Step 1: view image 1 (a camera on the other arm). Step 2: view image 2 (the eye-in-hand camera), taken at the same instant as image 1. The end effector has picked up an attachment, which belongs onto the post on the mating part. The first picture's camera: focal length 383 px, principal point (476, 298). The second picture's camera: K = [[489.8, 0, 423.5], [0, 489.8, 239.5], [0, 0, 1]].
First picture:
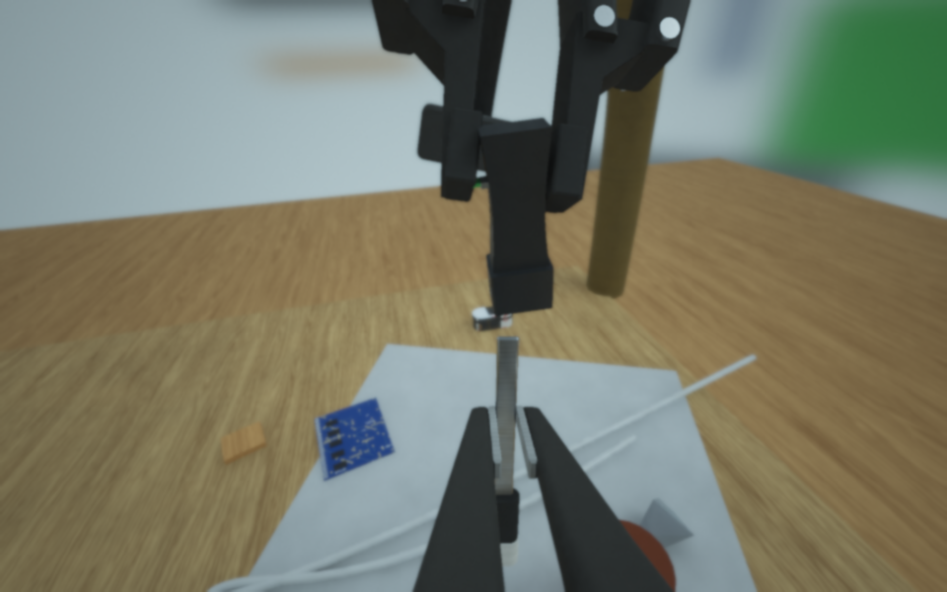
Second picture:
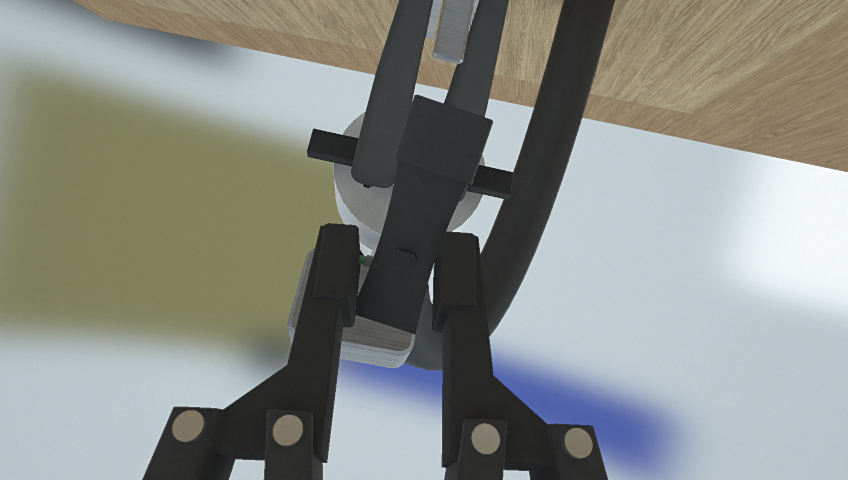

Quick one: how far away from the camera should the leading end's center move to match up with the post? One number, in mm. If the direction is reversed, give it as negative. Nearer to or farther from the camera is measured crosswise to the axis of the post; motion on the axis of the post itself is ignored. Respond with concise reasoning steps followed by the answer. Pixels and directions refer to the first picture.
The first picture: leading end at (520, 300), post at (508, 336)
The second picture: leading end at (453, 110), post at (447, 60)
Let g be the gap along the axis, d the offset away from the first picture's camera, and s the offset to the right in the first picture
s ≈ 3.1 mm
In the first picture it looks 10.6 mm out along the axis: 0.91 g + 0.41 d - 0.01 s = 10.6
In the second picture it looks 9.2 mm out along the axis: 0.86 g - 0.51 d + 0.09 s = 9.2
Solving: g = 11.1 mm, d = 1.3 mm
So: -1.3

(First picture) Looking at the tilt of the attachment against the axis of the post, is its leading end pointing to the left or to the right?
Right

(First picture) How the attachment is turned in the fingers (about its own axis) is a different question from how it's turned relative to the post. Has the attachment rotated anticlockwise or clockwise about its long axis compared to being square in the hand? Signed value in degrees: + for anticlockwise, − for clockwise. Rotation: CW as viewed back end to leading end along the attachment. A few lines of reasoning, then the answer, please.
Across its leading end, its midline runs from (491, 304) to (548, 296)
Square in the fingers, that would run from (491, 302) to (549, 297)
So it's rolled about 5° anticlockwise
So: 5

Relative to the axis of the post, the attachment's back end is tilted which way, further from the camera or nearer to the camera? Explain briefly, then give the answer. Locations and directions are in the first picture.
If it were straight, the attachment would be seen about 71° from end-on
It's seen about 51° from end-on
Its back end leans 71 - 51 = 20° nearer to the camera, so its leading end points further from the camera
So: Nearer

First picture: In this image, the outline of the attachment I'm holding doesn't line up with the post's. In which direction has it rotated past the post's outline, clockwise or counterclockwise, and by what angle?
Counterclockwise, 4°.

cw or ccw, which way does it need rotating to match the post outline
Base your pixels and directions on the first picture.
cw
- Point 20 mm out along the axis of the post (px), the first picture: (510, 270)
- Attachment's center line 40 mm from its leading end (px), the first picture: (514, 160)
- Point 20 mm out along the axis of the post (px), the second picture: (430, 148)
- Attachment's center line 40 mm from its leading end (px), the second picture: (394, 288)
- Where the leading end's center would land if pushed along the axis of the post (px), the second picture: (462, 61)
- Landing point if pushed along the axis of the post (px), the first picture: (518, 335)

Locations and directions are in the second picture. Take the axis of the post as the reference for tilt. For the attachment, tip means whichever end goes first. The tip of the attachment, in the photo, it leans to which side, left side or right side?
right

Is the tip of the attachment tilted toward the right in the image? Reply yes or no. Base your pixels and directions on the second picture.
yes
